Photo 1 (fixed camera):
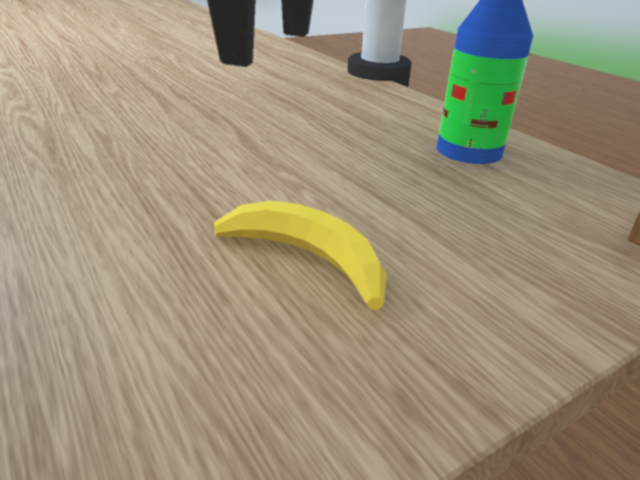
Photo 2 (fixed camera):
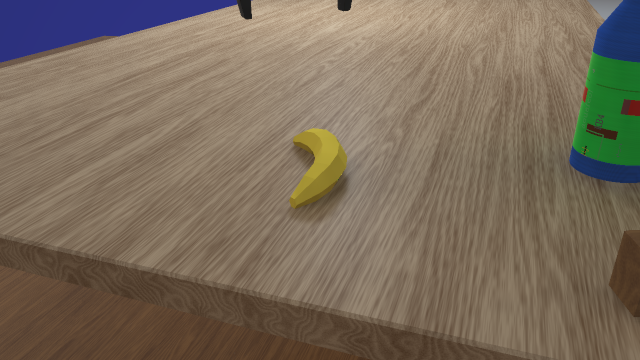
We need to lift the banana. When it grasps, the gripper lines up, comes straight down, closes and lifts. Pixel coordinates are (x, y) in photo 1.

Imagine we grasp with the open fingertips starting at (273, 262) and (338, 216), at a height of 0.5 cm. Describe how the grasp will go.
It's held firmly, and lifts cleanly.
